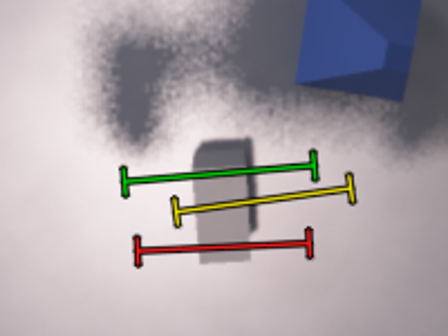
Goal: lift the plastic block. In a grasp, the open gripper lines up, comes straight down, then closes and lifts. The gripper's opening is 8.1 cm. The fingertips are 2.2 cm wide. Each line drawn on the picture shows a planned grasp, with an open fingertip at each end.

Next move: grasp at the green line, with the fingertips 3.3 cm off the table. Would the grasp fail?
Yes.
